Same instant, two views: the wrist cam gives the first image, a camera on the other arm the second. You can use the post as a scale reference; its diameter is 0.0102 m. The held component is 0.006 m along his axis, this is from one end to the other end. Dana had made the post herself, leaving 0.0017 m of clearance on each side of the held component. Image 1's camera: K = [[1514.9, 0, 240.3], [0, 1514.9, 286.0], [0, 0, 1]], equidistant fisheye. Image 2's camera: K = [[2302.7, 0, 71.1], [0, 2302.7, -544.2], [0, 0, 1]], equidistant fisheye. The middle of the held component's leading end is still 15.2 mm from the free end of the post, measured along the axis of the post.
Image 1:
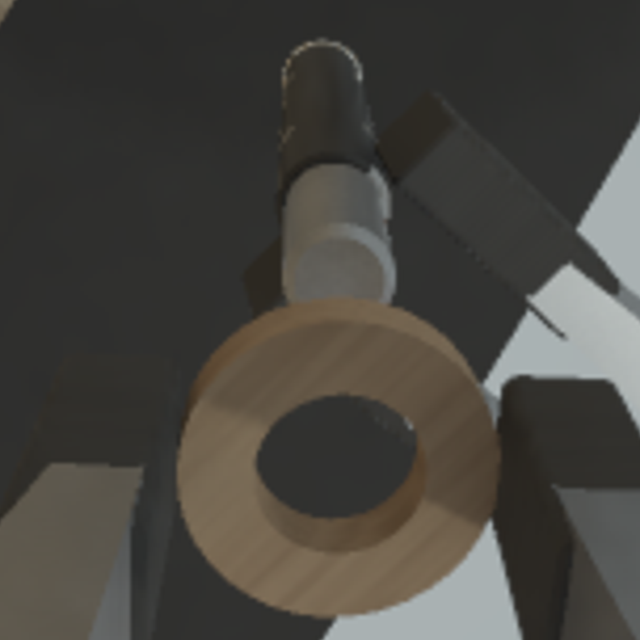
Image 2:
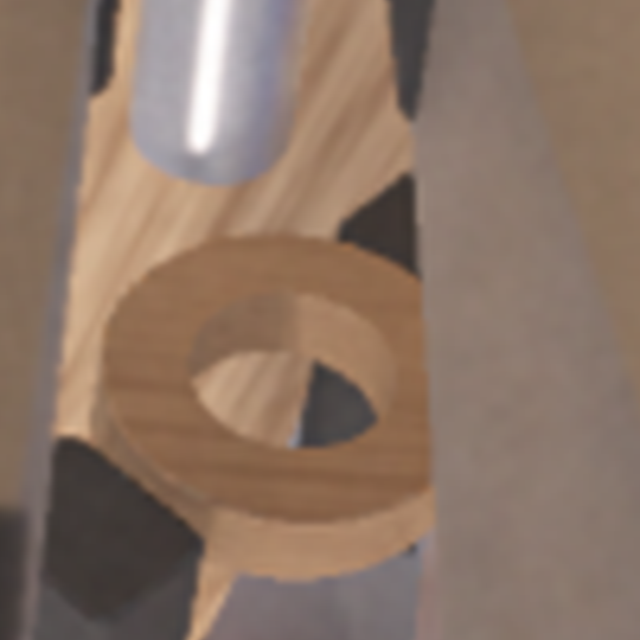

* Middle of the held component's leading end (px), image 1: [334, 444]
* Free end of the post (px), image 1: [339, 281]
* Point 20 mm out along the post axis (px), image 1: [345, 357]
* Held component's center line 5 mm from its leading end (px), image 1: [339, 469]
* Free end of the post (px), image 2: [208, 136]
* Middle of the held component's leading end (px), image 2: [293, 368]
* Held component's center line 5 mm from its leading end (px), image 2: [282, 415]
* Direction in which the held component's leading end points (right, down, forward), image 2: [0.08, -0.89, -0.46]
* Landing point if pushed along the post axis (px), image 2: [321, 215]
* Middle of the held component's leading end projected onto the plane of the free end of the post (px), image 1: [331, 378]

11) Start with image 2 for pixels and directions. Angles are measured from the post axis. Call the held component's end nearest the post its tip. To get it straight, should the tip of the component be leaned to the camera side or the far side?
Lean it 2° to the camera side.

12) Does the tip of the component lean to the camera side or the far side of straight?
It leans to the far side, by 2°.

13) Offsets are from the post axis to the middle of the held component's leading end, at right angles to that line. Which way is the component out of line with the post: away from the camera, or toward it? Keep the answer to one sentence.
It is out of line toward the camera.

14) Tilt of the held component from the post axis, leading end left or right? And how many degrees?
2 degrees right

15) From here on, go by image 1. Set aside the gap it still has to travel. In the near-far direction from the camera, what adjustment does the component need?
Move it nearer the camera.
